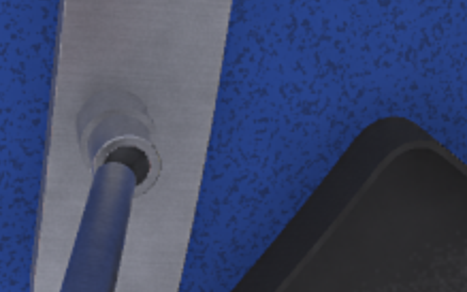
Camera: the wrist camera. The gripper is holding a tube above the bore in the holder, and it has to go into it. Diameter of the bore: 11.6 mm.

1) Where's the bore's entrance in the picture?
(126, 168)
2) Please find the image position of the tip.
(114, 181)
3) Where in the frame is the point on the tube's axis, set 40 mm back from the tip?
(88, 286)
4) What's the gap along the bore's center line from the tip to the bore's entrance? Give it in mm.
10.7 mm
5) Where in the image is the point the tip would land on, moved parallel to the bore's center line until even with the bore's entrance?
(109, 161)
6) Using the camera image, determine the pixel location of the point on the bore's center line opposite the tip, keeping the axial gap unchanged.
(132, 187)
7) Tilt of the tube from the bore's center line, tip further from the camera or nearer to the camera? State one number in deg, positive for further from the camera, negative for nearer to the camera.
-1
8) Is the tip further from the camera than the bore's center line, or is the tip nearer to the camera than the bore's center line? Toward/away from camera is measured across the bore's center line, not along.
nearer
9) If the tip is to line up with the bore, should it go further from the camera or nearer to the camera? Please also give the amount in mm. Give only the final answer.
further, 3.0 mm
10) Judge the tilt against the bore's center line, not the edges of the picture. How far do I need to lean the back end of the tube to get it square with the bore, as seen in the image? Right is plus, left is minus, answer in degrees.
14°
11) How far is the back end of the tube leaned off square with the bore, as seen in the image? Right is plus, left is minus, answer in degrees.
-14°
